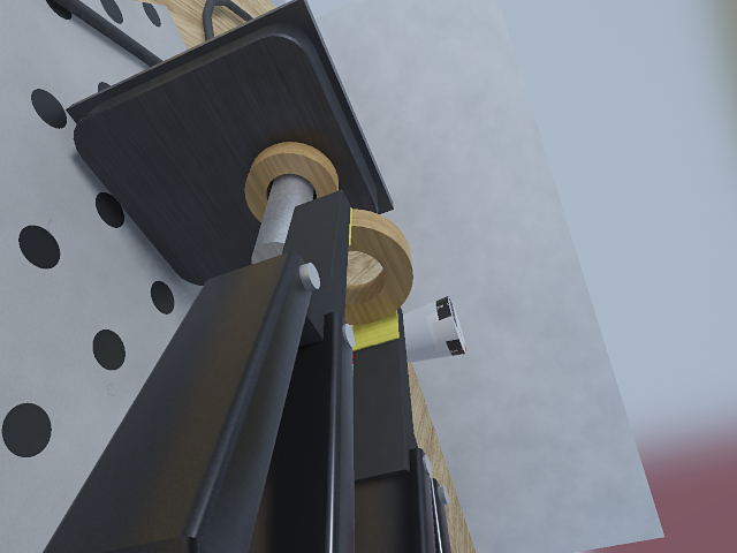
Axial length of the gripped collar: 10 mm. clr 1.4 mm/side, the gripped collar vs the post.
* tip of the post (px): [277, 262]
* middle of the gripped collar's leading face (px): [353, 259]
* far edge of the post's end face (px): [276, 282]
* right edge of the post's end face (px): [302, 266]
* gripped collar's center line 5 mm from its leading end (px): [353, 269]
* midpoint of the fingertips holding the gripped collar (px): [353, 264]
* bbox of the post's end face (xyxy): [251, 242, 302, 282]
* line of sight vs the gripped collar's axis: 33.3 degrees
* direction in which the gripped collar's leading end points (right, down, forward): [0.01, -0.58, 0.82]
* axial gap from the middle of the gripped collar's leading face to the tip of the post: 3.0 mm
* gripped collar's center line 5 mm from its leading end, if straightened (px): [353, 270]
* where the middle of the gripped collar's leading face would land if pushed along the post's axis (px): [353, 254]
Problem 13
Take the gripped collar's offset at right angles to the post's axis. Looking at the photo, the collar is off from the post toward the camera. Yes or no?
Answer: Yes
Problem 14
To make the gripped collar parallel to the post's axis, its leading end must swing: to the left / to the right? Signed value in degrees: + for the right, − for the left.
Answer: -1.7
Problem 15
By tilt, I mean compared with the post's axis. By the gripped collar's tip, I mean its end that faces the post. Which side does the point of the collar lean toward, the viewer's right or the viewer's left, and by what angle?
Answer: The viewer's right, 1.7°
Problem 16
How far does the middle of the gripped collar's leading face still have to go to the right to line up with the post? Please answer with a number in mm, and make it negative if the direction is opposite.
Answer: -22.9
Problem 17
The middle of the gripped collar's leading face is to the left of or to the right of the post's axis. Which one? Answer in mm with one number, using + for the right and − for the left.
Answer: 22.9
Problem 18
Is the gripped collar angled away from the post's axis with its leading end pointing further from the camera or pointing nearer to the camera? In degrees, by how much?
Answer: further, 3.3 degrees
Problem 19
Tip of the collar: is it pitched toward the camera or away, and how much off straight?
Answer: Away, 3.3°
